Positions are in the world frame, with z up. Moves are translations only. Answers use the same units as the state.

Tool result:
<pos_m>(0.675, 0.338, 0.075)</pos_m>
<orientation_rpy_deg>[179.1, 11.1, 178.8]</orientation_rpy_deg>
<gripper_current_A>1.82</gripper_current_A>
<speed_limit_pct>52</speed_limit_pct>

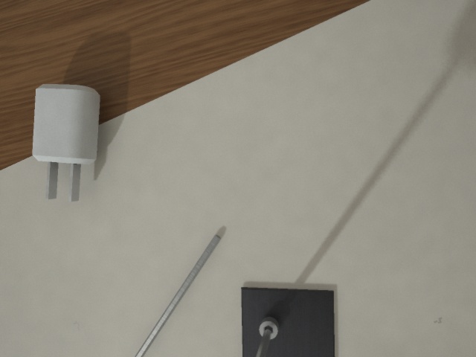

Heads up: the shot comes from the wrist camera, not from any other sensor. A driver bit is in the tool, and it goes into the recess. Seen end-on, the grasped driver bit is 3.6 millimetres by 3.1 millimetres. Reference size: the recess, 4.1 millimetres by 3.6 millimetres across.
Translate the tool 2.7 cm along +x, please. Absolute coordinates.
(0.702, 0.338, 0.075)
